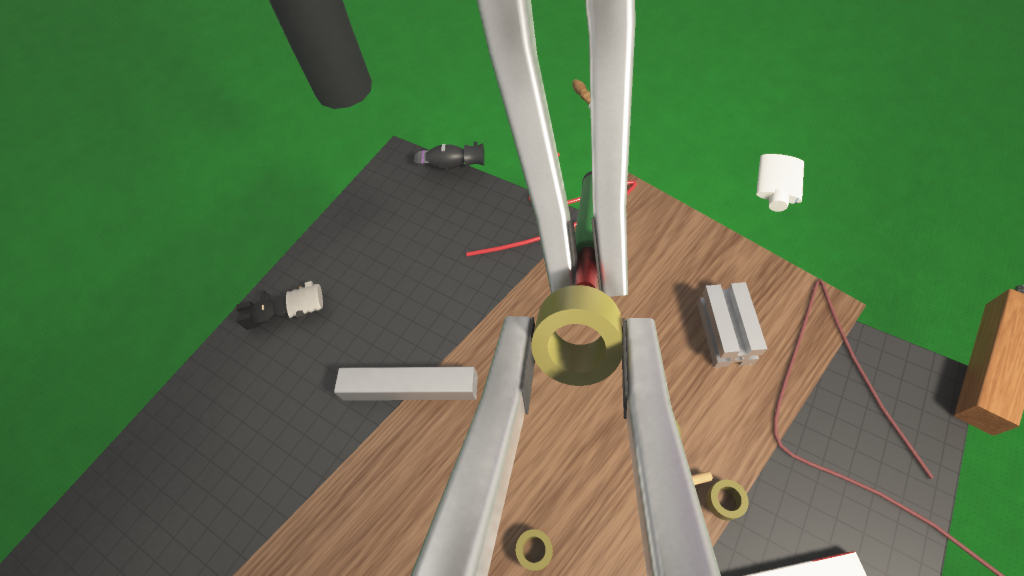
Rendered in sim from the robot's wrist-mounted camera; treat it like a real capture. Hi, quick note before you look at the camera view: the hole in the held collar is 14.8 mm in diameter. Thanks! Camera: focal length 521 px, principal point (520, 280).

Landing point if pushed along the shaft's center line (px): (579, 317)
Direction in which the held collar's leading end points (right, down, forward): [0.15, -0.44, 0.89]
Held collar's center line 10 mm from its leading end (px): (577, 341)
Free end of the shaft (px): (585, 291)
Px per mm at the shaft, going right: 3.7
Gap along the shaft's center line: 2.6 mm
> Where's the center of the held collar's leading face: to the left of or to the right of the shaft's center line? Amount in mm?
0.9 mm left
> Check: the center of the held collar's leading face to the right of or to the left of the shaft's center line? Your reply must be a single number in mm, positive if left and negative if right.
+0.9
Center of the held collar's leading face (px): (579, 322)
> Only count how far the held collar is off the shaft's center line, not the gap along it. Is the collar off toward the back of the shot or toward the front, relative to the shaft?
Toward the back
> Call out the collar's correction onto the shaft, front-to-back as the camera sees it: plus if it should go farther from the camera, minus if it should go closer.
-8.3 mm
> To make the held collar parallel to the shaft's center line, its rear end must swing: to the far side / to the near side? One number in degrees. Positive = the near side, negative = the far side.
0.0
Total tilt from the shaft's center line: 0.0°
